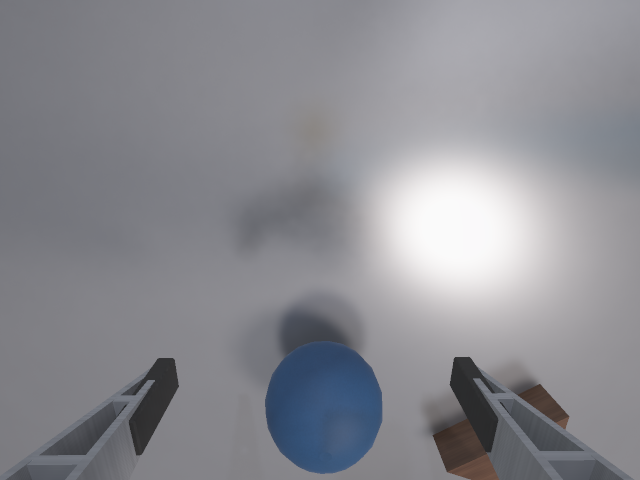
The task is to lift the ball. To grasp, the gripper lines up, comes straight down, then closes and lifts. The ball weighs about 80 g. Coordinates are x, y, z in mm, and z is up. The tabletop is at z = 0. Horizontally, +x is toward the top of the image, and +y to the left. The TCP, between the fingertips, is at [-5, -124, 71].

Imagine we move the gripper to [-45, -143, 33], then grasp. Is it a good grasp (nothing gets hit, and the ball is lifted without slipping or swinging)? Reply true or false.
true

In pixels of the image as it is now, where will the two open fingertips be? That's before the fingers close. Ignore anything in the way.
[252, 384] and [447, 383]
